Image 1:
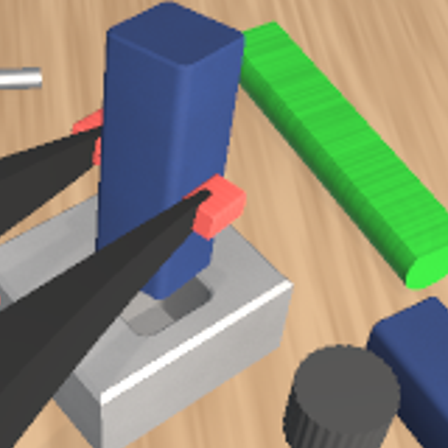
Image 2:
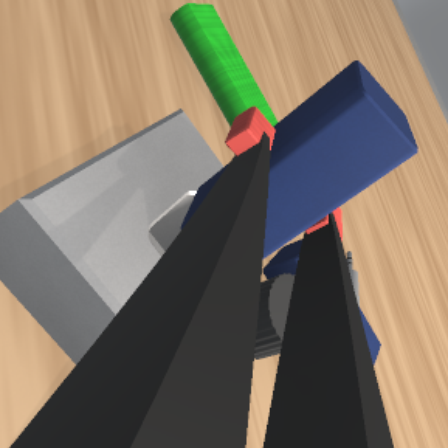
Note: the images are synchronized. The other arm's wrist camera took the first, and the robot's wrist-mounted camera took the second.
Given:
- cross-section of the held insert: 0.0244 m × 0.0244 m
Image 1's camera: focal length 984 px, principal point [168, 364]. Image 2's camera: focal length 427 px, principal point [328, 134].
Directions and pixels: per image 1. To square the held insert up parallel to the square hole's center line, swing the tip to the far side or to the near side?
Far side
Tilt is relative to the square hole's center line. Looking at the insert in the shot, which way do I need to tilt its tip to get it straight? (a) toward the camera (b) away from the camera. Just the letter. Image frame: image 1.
b
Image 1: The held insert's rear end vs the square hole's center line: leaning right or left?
Right
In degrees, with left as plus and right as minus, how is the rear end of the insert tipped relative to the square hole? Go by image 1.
-3°
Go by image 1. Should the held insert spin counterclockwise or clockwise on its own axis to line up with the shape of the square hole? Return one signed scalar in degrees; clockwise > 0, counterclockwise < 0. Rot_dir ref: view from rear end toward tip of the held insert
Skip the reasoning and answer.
+14
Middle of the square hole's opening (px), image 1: [152, 286]
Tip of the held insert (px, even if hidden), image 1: [152, 262]
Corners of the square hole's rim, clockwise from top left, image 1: [88, 278], [160, 238], [215, 294], [143, 338]
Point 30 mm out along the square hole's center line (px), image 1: [154, 214]
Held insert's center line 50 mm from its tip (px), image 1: [169, 99]
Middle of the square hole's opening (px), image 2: [195, 239]
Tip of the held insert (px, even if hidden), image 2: [218, 230]
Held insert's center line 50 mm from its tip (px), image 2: [338, 139]
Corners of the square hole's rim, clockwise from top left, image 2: [146, 232], [194, 189], [236, 246], [197, 297]
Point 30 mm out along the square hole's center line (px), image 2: [261, 208]
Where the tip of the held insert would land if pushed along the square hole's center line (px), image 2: [196, 240]
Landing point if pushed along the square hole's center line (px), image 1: [152, 287]
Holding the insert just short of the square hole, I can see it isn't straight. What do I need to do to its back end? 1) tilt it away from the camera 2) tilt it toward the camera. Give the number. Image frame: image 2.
2
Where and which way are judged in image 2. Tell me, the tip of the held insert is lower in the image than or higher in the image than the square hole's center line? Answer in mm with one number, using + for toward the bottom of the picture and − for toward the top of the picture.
+0.3
